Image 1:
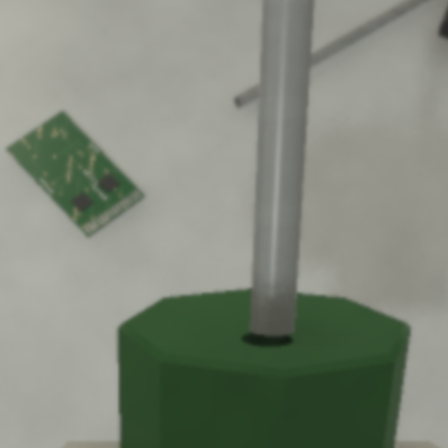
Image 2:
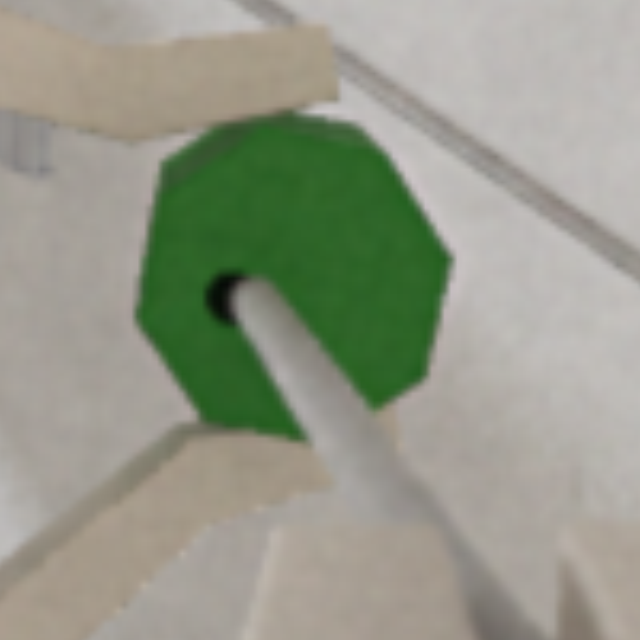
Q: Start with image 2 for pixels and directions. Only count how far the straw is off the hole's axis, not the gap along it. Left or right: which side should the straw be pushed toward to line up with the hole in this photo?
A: left
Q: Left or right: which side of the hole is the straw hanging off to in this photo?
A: right
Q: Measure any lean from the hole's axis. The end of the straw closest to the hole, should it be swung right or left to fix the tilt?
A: It should be swung right.
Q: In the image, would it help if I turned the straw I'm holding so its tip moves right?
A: Yes
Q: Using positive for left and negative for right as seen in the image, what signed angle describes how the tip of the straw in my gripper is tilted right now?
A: 3°
